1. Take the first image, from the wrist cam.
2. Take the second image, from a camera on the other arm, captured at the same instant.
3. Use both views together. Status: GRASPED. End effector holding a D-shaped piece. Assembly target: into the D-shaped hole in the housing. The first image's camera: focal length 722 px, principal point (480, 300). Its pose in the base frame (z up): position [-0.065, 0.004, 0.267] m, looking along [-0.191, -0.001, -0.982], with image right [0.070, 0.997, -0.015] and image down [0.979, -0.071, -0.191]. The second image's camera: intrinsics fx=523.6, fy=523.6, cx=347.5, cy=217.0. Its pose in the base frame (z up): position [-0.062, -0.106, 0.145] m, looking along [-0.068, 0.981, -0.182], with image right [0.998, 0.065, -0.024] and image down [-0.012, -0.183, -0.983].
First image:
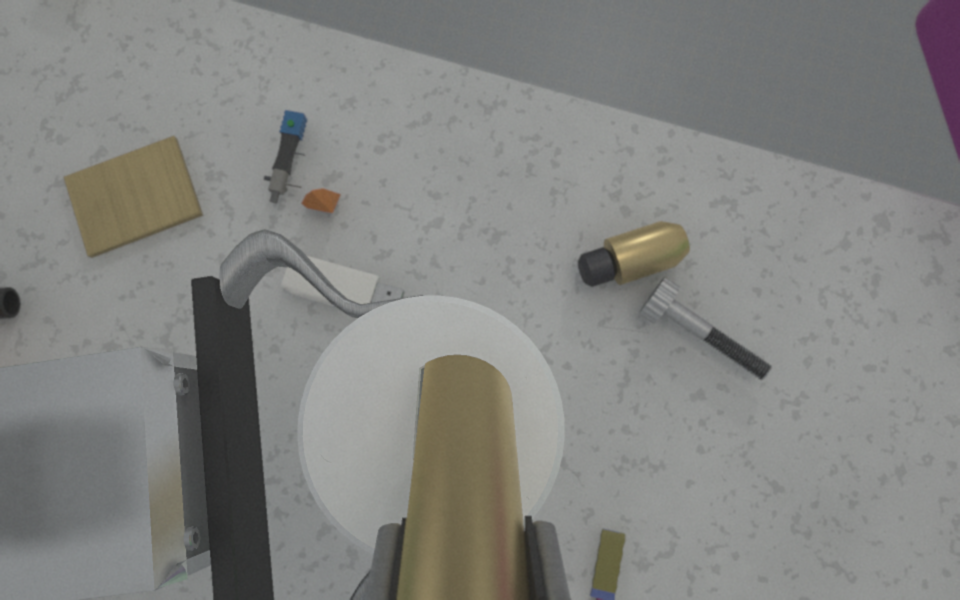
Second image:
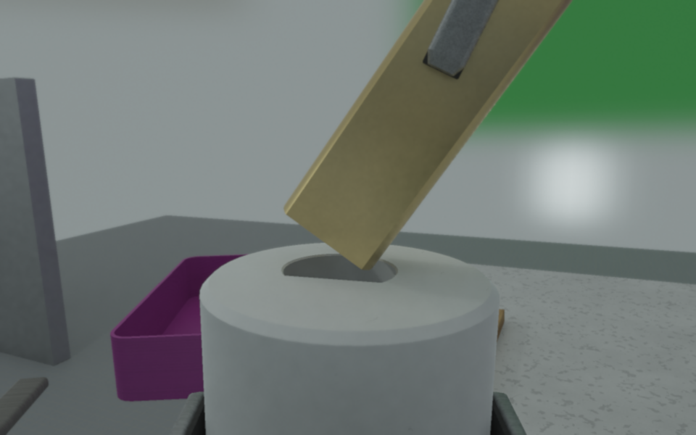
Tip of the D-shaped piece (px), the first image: (457, 402)
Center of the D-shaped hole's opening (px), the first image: (449, 415)
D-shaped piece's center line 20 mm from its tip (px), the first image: (455, 466)
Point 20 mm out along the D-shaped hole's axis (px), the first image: (442, 415)
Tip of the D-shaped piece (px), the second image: (329, 235)
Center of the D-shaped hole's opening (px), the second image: (339, 268)
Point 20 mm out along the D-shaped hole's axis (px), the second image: (340, 169)
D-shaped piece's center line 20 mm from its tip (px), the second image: (386, 155)
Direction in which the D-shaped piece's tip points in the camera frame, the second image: [-0.57, 0.79, 0.21]
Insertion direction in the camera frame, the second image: [-0.01, 0.98, 0.19]
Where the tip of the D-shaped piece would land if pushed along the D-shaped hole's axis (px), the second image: (329, 265)
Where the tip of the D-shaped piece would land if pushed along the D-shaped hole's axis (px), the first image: (459, 402)
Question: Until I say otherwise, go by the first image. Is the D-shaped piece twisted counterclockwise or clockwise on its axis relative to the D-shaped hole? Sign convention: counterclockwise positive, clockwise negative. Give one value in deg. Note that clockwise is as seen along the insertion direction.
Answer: +3
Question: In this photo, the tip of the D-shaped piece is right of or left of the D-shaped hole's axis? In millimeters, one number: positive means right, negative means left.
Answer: +2
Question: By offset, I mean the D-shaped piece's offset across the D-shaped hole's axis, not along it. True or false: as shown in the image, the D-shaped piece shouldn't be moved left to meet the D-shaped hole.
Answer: False
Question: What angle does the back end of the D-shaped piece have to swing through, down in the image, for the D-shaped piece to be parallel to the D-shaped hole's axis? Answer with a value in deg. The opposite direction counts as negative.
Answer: -34
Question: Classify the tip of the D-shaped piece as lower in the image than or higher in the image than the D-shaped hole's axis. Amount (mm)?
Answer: Higher, 3 mm
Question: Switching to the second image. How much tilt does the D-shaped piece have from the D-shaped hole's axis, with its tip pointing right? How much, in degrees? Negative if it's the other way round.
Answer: -34
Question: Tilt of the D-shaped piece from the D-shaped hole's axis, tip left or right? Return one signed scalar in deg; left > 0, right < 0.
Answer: +34
